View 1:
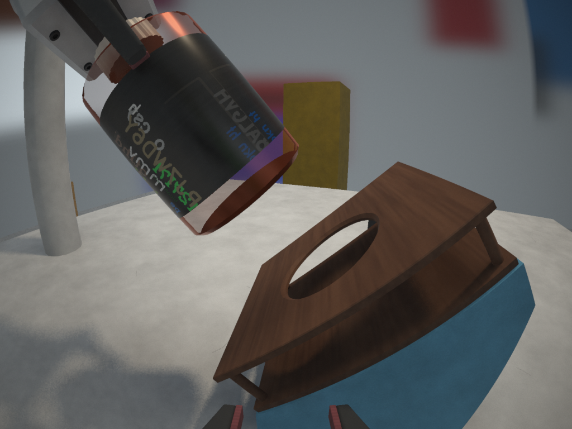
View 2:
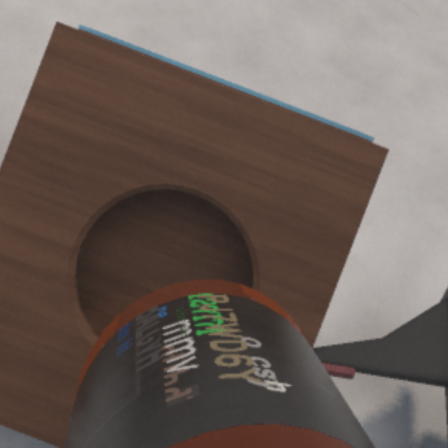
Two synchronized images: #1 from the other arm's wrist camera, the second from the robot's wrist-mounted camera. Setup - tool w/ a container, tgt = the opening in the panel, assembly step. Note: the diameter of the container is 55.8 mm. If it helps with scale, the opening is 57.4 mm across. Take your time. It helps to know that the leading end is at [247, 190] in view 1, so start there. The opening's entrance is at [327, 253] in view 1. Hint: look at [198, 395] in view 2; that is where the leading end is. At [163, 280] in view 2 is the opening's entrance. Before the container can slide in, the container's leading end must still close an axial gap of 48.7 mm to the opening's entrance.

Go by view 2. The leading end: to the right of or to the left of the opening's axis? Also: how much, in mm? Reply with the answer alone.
17.0 mm right
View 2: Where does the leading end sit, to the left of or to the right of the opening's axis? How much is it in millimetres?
17.0 mm right
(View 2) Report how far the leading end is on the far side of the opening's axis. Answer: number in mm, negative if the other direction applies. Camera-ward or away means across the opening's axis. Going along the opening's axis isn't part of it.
6.1
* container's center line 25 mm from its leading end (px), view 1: [207, 144]
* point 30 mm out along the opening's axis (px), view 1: [288, 207]
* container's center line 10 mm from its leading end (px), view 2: [203, 420]
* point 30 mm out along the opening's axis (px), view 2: [147, 319]
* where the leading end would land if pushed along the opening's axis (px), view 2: [210, 312]
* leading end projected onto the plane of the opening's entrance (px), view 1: [321, 275]
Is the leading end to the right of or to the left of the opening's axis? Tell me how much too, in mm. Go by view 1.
8.9 mm left
